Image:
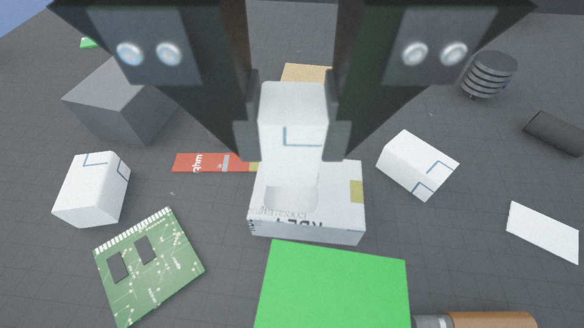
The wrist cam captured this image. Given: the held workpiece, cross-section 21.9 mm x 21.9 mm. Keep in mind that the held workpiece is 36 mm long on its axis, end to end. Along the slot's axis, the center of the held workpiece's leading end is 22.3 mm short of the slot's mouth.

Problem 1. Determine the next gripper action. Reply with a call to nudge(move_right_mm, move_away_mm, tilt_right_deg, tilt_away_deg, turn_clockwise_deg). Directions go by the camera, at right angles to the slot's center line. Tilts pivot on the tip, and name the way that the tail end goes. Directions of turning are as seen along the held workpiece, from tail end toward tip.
nudge(0.9, 1.7, -2, 0, 6)
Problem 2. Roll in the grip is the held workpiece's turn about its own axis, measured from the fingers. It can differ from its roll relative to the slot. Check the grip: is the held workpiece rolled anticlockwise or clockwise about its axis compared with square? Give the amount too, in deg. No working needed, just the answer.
0 degrees
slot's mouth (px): (292, 187)
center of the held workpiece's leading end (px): (290, 165)
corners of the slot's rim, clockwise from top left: (270, 164), (319, 168), (317, 214), (261, 208)
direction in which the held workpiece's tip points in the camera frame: [-0.03, 0.58, 0.81]
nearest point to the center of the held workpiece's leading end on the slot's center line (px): (292, 162)
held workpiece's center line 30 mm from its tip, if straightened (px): (289, 115)
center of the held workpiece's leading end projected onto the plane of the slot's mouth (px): (290, 190)
